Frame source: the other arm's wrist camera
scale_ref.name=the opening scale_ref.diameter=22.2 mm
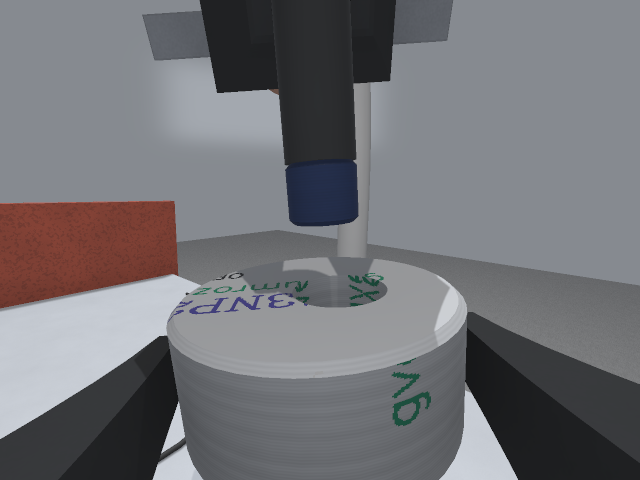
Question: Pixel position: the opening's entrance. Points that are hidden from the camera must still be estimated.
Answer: x=339, y=289
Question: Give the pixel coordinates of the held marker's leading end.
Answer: x=324, y=222
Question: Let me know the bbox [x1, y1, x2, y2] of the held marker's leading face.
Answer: [294, 218, 354, 226]
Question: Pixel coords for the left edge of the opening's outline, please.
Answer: x=292, y=291
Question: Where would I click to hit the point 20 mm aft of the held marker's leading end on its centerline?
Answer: x=318, y=125
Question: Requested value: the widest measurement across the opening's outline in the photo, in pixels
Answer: 95 px
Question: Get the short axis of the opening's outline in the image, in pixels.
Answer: 32 px
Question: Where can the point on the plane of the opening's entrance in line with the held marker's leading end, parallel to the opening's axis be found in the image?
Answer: x=328, y=292
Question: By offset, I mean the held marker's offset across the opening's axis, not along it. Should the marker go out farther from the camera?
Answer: Yes
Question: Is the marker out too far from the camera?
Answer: No
